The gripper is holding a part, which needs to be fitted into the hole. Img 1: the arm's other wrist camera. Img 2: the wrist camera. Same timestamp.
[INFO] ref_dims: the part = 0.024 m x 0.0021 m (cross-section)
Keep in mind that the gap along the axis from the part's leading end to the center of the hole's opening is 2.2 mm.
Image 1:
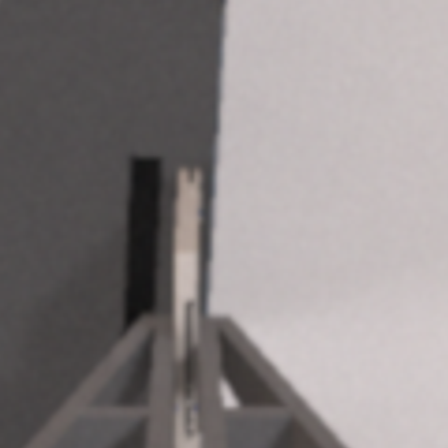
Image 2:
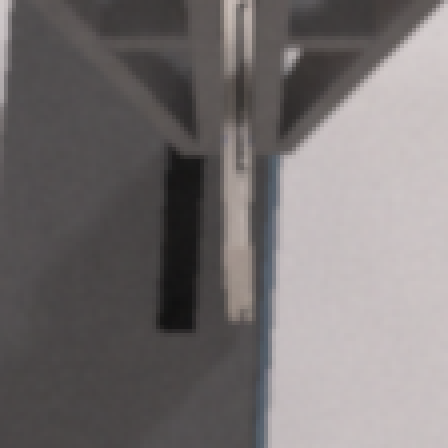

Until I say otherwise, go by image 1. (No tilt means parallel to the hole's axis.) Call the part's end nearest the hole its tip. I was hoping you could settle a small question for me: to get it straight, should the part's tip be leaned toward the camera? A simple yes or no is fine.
Yes
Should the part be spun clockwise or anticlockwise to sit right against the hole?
clockwise
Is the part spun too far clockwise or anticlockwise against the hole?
anticlockwise
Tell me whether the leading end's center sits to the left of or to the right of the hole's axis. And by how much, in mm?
5.5 mm right
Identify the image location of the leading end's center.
[189, 271]
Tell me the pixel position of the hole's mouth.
[141, 263]
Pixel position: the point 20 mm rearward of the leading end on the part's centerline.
[187, 330]
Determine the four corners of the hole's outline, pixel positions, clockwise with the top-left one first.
[129, 155], [163, 157], [152, 366], [120, 365]
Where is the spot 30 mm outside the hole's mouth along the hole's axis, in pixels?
[132, 368]
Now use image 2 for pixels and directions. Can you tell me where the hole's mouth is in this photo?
[183, 200]
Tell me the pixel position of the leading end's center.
[241, 197]
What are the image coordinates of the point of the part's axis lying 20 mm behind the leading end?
[238, 137]
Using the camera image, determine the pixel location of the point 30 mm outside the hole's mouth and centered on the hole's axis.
[170, 123]
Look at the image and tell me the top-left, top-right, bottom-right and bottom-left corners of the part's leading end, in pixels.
[229, 75], [252, 75], [252, 322], [229, 322]
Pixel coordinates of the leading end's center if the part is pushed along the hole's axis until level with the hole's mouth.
[241, 202]
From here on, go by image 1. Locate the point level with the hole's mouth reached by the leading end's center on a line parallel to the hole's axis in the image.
[189, 264]
